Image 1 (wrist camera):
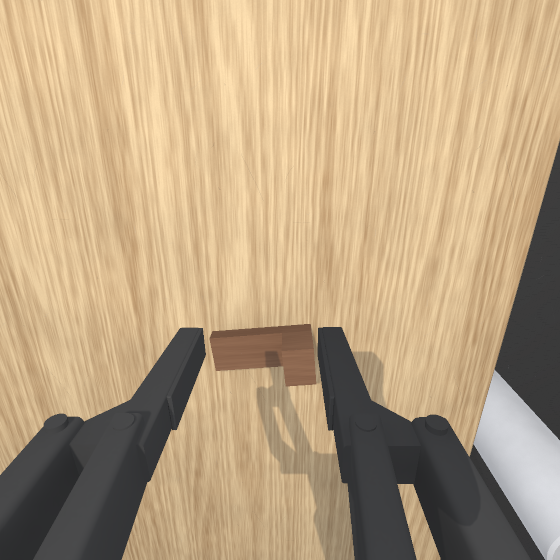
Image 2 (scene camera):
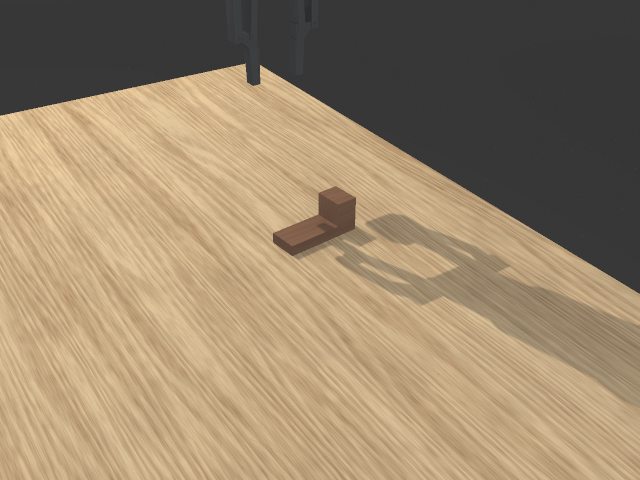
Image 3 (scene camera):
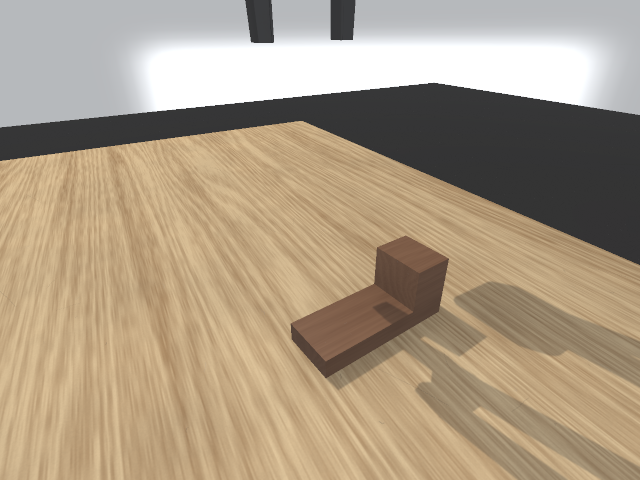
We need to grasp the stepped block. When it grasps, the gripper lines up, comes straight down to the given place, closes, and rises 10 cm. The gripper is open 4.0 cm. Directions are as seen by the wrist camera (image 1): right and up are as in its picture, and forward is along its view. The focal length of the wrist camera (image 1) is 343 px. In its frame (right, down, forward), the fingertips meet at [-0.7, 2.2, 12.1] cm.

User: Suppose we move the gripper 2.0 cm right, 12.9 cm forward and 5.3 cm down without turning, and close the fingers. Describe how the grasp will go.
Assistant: It's held firmly, and lifts cleanly.
